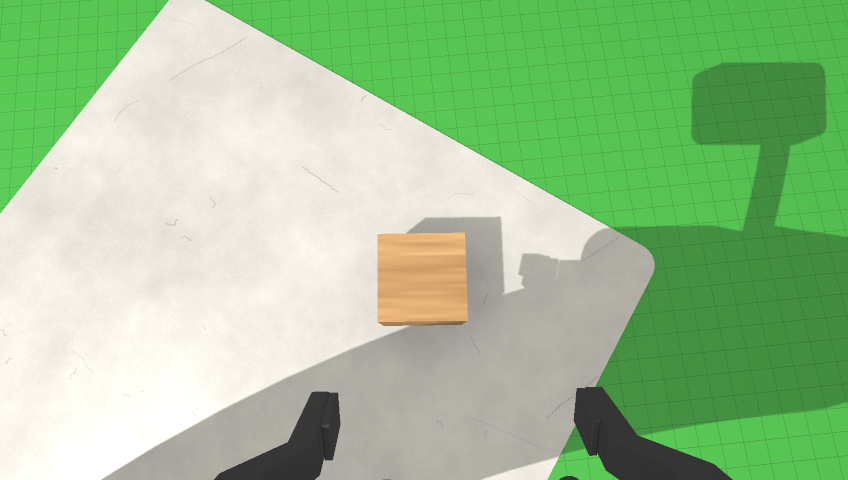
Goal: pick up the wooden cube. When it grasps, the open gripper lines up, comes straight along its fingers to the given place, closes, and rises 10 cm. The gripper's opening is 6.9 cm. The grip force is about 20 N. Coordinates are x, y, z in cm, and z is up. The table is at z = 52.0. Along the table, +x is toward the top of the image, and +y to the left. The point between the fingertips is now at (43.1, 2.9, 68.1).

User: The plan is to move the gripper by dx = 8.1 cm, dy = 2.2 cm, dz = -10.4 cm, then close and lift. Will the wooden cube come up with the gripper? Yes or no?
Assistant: No
